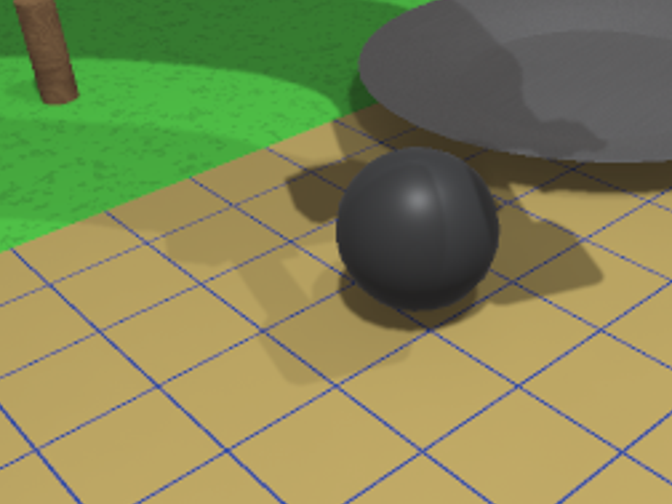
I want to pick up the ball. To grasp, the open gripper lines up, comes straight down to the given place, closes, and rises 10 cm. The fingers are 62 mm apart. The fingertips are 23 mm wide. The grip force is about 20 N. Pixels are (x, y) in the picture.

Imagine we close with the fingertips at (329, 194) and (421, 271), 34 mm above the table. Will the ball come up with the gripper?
Yes.
